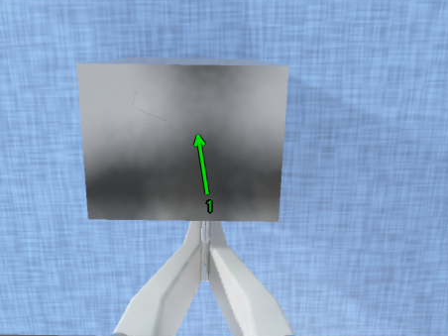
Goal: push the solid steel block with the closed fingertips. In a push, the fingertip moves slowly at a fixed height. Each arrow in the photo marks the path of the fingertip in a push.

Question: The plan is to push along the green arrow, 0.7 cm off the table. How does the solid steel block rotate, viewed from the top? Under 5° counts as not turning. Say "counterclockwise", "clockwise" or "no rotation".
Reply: no rotation

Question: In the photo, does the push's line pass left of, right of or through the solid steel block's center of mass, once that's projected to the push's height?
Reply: Through it

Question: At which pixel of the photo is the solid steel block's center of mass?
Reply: (189, 123)

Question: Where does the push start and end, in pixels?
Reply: From (207, 193) to (198, 136)
